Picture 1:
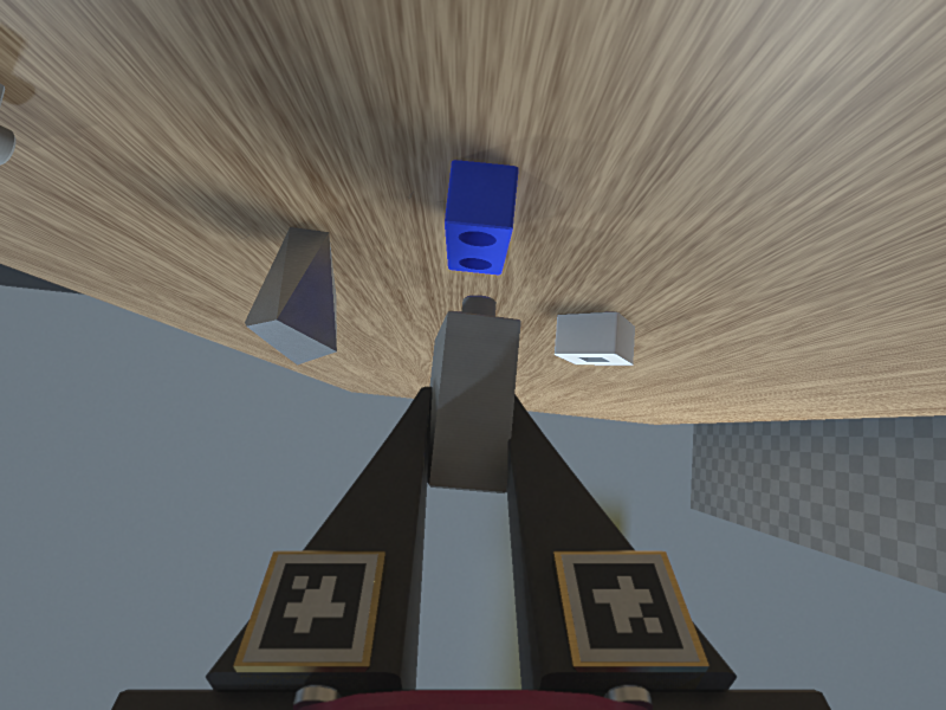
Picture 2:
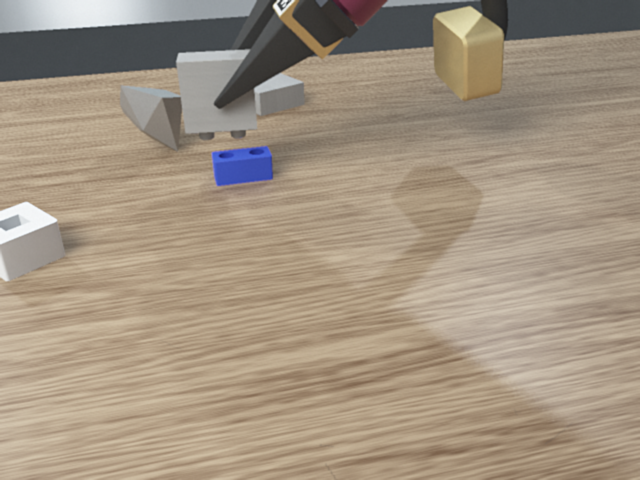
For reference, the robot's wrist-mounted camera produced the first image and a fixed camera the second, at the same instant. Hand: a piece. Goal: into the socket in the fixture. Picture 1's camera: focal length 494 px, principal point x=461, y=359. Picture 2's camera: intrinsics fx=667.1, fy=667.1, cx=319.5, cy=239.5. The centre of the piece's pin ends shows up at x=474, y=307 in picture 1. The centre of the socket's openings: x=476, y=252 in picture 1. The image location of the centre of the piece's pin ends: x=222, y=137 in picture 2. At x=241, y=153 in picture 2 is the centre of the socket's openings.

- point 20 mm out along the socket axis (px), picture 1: x=467, y=330
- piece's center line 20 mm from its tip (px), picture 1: x=467, y=381
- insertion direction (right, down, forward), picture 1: [0.11, -0.98, 0.14]
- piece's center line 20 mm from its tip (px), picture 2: x=219, y=102
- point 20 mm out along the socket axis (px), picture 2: x=238, y=119
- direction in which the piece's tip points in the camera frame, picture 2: [0.02, 0.86, 0.51]
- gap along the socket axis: 11.5 mm
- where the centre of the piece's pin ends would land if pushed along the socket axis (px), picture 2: x=224, y=156
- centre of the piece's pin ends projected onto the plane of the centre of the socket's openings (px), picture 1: x=478, y=265
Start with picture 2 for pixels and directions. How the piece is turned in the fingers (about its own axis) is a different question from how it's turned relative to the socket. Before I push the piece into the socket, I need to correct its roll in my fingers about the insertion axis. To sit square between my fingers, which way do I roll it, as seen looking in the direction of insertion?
Counterclockwise
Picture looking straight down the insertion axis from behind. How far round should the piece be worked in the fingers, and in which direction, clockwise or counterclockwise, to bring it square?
7.4° counterclockwise
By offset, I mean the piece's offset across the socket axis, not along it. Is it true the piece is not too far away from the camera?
Yes
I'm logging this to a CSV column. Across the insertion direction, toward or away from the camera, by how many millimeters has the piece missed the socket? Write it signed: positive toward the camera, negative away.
1.9
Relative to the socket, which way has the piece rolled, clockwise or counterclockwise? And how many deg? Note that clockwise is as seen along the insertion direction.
clockwise, 7.4°
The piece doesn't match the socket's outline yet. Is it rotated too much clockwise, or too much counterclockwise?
It's rotated too much clockwise.
